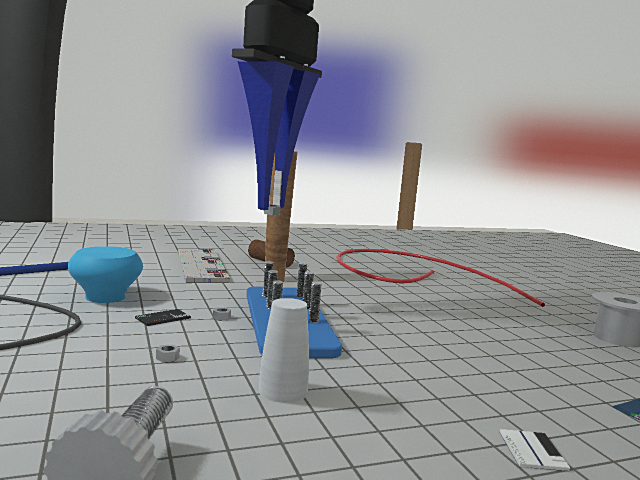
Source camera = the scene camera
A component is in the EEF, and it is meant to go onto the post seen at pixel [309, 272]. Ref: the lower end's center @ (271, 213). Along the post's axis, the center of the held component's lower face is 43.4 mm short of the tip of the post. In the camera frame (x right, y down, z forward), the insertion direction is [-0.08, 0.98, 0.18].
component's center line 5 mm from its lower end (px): (272, 207)
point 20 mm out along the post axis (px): (311, 248)
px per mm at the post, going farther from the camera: 0.3
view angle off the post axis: 76°
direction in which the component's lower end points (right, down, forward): [-0.08, 0.97, 0.24]
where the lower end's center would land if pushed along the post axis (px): (268, 264)
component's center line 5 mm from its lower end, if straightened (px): (272, 207)
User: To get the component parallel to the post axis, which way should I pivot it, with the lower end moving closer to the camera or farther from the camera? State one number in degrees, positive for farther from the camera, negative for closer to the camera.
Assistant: -3
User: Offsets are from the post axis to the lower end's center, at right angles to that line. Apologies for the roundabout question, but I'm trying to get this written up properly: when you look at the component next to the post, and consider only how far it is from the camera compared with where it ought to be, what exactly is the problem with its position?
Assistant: It's too far from the camera
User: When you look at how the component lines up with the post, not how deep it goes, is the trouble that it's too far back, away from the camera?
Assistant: Yes
